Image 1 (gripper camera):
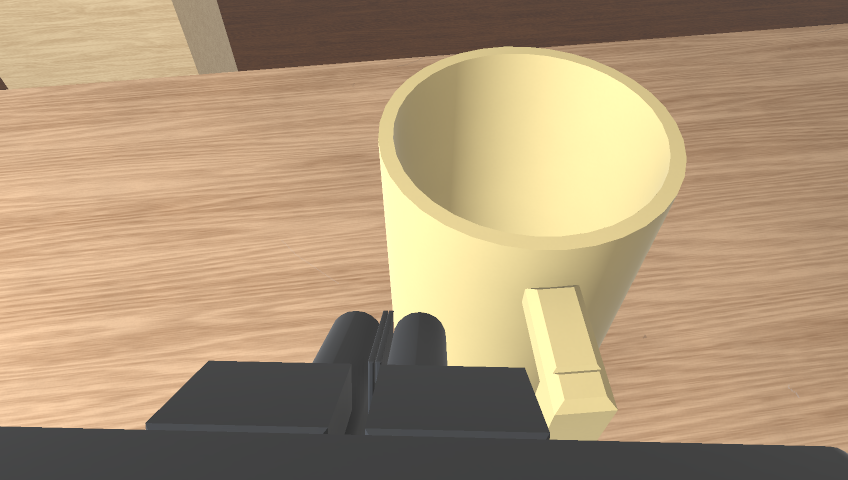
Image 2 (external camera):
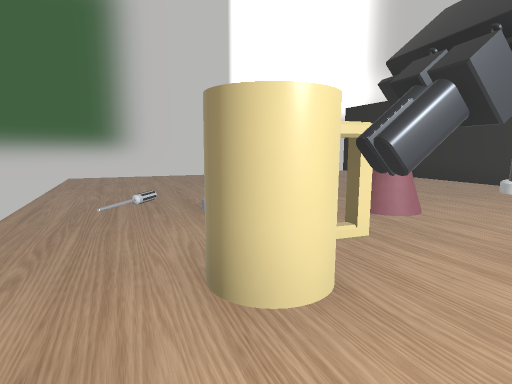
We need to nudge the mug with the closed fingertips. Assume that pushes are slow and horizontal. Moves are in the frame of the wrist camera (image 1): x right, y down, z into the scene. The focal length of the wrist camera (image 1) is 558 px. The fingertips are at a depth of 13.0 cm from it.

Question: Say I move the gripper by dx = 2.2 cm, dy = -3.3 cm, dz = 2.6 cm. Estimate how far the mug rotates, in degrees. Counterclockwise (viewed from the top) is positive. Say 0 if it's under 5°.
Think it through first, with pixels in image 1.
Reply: The push goes from (388, 358) to (471, 222).
In image 1, it goes mostly up.
The center of mass is at (507, 286). Projected to the push's height, it's at (517, 236).
The push's line passes left of the center of mass.
Pushing up, left of the center of mass, turns it clockwise.
Answer: -17

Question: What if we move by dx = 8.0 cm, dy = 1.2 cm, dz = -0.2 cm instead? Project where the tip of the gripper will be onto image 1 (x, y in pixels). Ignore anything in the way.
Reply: (736, 414)

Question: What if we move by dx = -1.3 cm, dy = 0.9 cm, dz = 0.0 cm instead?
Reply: (334, 395)
